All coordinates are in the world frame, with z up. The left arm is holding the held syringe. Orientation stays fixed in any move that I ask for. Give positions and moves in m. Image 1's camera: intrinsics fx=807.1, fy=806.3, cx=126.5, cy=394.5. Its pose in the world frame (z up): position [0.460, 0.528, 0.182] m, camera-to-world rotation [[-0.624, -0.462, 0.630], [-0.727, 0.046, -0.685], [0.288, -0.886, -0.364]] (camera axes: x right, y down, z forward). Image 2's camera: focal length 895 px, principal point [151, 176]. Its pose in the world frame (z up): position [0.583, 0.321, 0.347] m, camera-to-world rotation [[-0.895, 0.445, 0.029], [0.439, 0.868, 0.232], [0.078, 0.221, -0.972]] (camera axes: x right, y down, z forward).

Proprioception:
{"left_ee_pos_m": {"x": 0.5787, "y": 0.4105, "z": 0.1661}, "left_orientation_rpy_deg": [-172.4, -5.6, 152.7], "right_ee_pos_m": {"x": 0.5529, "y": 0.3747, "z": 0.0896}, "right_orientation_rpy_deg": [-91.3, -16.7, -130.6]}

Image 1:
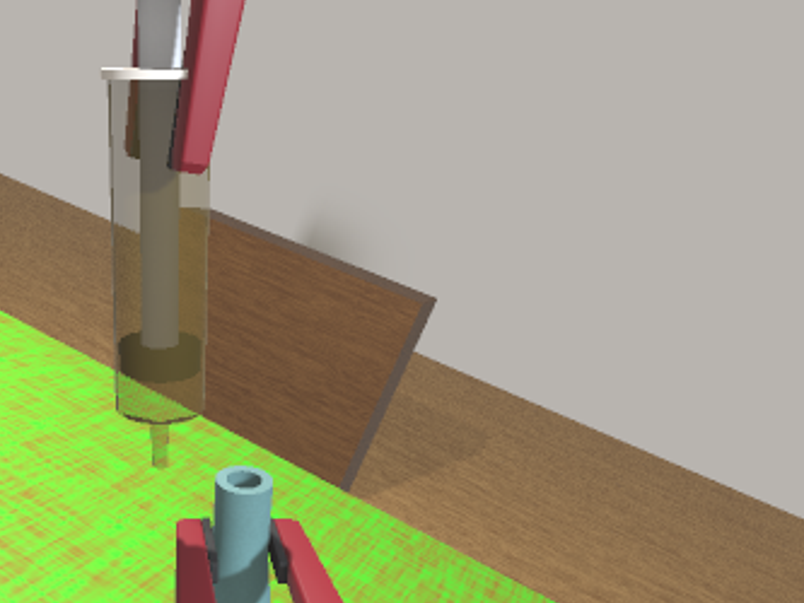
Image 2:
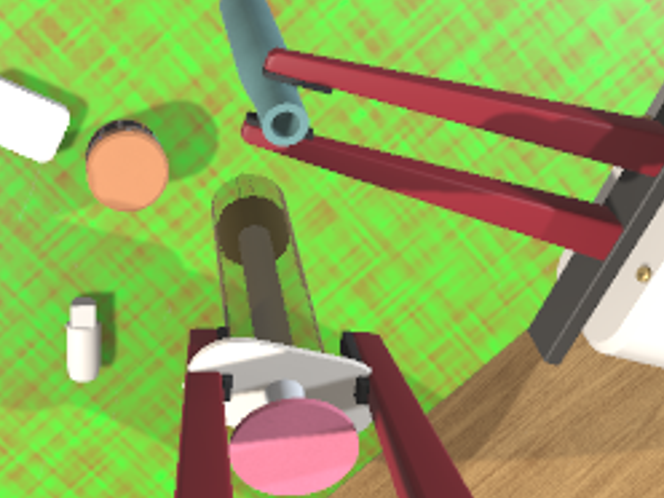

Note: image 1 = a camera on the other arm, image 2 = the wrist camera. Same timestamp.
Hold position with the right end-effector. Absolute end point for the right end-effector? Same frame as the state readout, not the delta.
{"x": 0.5529, "y": 0.3747, "z": 0.0896}
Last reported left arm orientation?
[-172.4, -5.6, 152.7]
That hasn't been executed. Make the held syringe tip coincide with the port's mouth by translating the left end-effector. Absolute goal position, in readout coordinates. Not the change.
{"x": 0.5621, "y": 0.4007, "z": 0.1712}
